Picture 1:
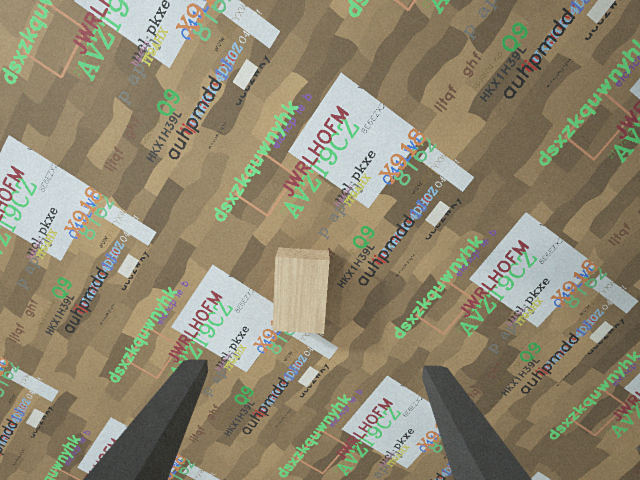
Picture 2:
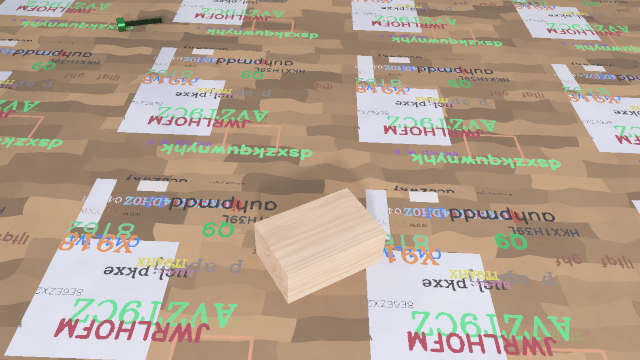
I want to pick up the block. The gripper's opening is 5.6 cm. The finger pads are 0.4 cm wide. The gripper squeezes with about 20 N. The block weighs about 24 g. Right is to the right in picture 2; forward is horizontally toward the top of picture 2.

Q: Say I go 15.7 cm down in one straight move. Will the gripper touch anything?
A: No.
